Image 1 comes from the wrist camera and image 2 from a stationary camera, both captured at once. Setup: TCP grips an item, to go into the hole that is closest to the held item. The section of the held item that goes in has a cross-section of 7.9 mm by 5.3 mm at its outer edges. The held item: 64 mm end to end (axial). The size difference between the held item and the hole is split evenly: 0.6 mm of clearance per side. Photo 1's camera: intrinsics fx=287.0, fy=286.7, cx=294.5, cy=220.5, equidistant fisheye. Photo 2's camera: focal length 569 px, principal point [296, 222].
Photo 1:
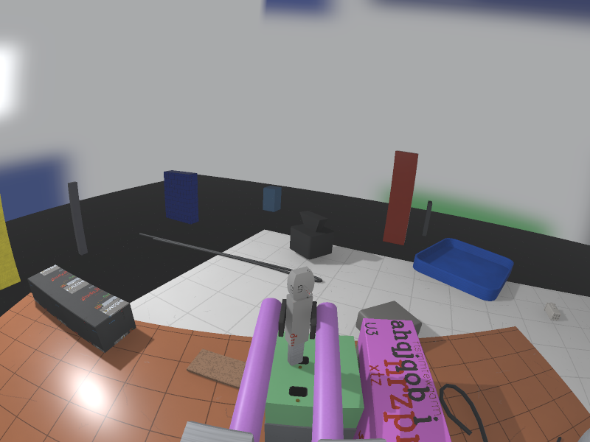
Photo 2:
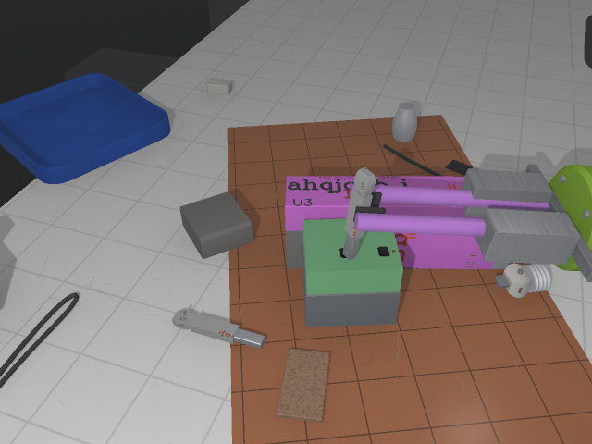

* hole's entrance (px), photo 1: [300, 359]
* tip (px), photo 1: [294, 361]
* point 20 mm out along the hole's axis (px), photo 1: [303, 334]
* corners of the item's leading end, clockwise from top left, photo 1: [286, 360], [298, 355], [303, 361], [290, 366]
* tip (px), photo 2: [349, 255]
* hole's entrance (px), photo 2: [345, 252]
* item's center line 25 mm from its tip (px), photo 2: [355, 225]
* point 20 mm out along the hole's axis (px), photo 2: [347, 228]
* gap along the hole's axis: 0.6 mm
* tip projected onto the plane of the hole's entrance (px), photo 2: [348, 256]
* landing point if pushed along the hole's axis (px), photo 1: [294, 361]
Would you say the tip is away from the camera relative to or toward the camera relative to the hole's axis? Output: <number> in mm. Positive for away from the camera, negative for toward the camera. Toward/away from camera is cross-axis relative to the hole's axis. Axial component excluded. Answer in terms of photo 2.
-3.0
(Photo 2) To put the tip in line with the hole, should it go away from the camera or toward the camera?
away
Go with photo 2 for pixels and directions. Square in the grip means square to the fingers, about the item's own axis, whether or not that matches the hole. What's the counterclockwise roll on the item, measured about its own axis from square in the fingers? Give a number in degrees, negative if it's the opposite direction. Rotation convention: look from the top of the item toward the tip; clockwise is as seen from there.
32
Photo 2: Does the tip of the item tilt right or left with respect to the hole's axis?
left
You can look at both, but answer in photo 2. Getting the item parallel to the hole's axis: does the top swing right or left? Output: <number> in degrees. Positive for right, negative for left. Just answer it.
-6
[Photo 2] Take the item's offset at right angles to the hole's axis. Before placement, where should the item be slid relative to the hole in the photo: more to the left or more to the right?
It should be slid more to the left.
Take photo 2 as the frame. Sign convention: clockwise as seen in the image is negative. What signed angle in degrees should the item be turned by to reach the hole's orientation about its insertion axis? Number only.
-32
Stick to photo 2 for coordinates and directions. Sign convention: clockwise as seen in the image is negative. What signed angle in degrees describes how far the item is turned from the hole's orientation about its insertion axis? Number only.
32
